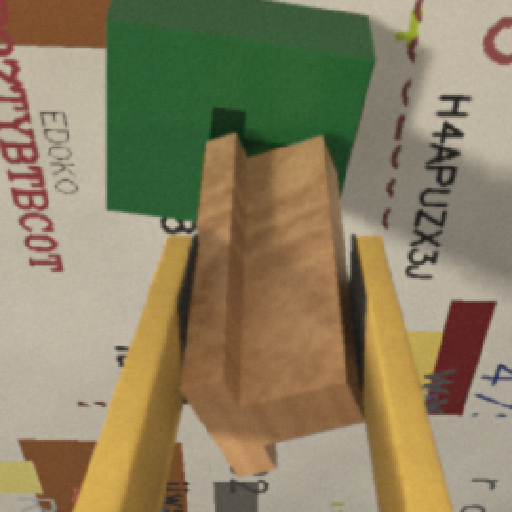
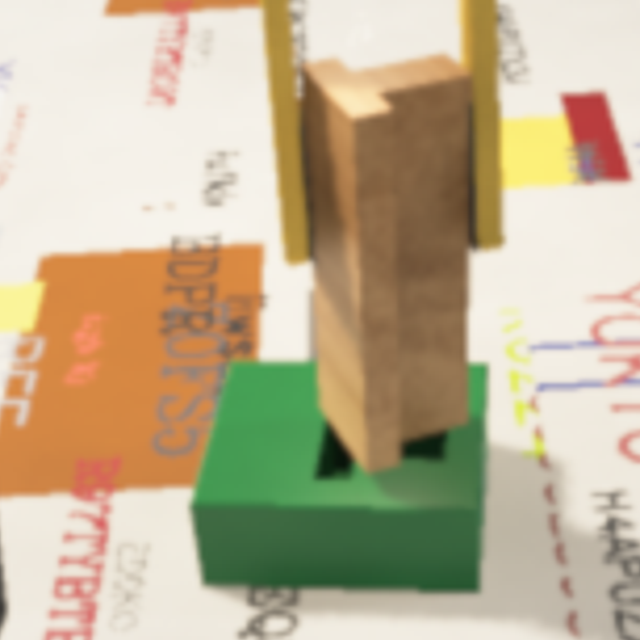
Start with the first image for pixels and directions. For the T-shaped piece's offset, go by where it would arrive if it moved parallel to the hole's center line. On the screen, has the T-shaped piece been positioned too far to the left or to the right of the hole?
It has been positioned too far to the right.
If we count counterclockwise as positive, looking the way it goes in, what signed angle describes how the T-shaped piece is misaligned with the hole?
28°
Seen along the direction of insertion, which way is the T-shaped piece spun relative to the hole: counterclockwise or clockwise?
It's spun counterclockwise.
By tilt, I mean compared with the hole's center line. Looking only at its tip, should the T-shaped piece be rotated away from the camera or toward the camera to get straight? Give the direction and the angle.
Toward the camera, 2°
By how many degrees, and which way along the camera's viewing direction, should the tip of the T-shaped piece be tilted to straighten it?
2° toward the camera
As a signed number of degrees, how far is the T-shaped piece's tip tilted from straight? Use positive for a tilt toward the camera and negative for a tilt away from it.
-2°
